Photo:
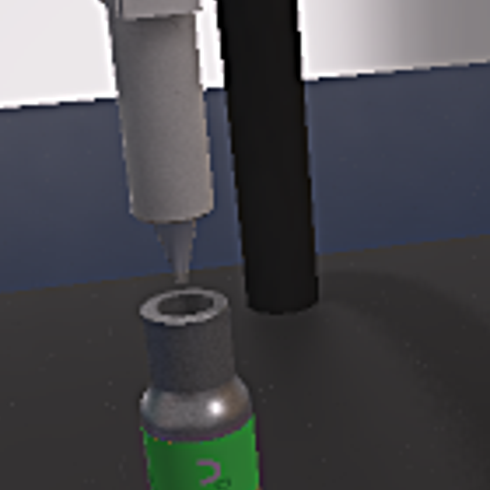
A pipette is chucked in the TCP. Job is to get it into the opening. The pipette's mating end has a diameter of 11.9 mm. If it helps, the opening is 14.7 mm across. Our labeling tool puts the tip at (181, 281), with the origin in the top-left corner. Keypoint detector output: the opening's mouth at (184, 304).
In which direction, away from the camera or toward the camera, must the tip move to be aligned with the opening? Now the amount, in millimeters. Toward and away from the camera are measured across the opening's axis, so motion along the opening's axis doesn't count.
Can't tell exactly from this view: somewhere between 11 mm toward and 1 mm toward. A closer look or another angle would help.
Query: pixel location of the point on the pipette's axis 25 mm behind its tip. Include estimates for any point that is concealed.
(170, 186)
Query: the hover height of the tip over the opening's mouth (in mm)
5
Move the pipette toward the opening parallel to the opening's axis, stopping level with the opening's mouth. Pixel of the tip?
(183, 298)
